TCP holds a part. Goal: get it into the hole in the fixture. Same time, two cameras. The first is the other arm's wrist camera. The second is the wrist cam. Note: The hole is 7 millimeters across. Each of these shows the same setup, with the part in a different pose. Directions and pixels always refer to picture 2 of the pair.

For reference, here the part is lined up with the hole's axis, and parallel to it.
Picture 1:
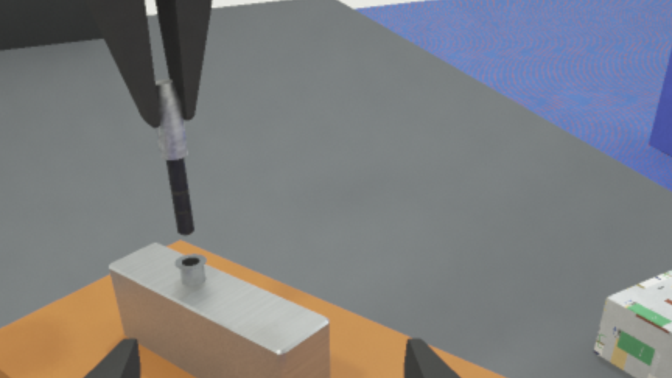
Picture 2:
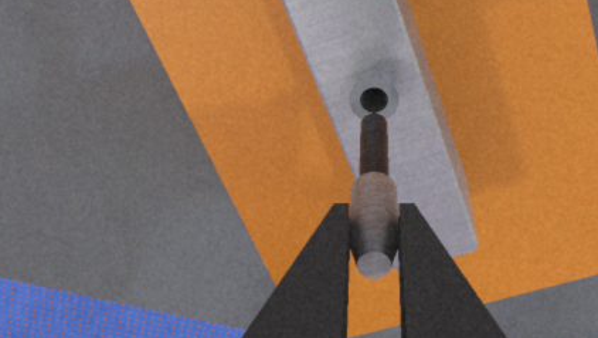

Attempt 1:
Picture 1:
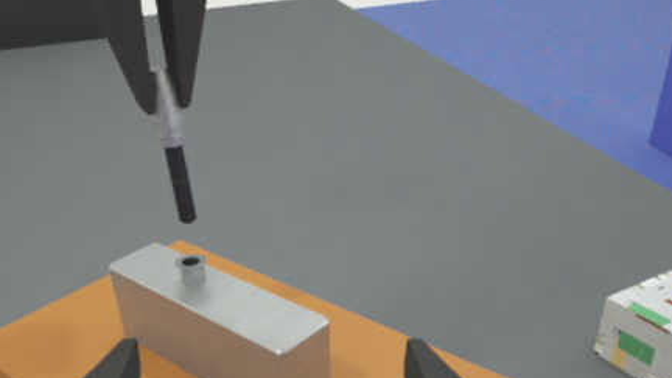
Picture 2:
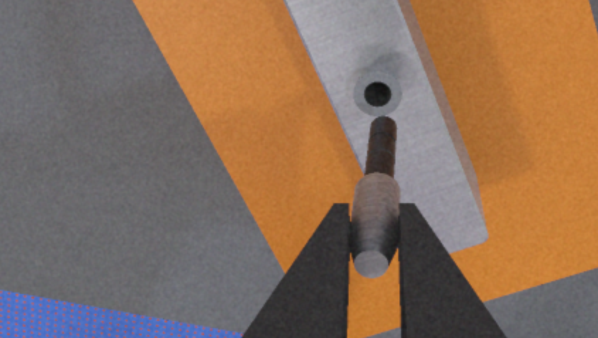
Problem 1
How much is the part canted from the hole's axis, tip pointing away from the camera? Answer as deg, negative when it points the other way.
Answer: 0
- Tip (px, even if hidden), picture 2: (383, 126)
